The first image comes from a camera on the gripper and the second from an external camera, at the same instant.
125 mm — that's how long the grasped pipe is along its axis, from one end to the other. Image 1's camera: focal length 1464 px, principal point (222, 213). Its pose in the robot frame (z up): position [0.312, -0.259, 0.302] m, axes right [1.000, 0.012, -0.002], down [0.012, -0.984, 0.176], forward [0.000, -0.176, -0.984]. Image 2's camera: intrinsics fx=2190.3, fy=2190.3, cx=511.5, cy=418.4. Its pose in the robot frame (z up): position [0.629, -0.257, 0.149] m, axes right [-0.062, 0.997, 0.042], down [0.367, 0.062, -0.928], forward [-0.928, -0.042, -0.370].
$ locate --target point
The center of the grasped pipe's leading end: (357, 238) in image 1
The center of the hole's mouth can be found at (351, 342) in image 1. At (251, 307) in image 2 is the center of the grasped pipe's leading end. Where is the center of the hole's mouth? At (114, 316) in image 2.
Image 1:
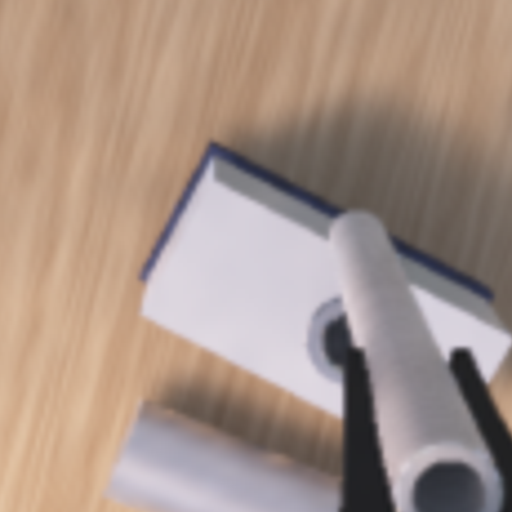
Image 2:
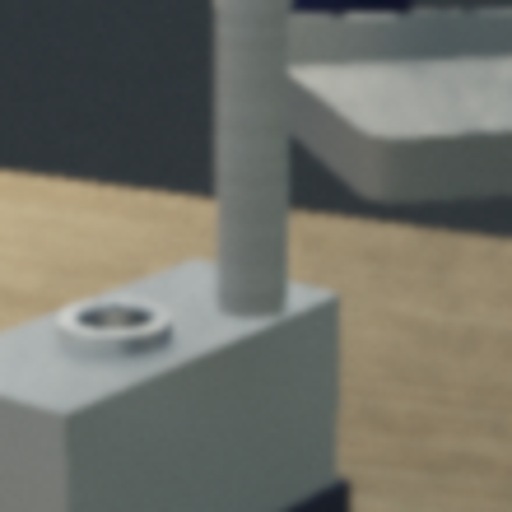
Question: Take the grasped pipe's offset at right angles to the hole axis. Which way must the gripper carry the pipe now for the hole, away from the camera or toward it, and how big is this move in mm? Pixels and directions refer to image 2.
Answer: Away from the camera, 4.3 mm.
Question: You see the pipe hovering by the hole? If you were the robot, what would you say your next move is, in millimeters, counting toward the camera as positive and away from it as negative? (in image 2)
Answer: -4.3 mm
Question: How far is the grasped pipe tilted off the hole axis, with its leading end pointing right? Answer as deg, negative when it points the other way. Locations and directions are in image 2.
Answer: 0
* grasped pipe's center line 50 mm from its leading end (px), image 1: (380, 305)
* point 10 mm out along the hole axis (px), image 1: (355, 357)
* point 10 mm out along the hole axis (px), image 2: (113, 250)
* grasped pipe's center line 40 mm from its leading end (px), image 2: (252, 27)
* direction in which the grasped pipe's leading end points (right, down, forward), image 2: [-0.04, 0.94, 0.35]
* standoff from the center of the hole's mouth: 2.7 mm
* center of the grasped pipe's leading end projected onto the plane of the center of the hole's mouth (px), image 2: (251, 325)
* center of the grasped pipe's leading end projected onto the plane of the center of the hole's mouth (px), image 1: (355, 235)
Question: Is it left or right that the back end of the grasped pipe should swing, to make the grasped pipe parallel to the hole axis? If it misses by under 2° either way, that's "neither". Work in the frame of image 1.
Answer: neither
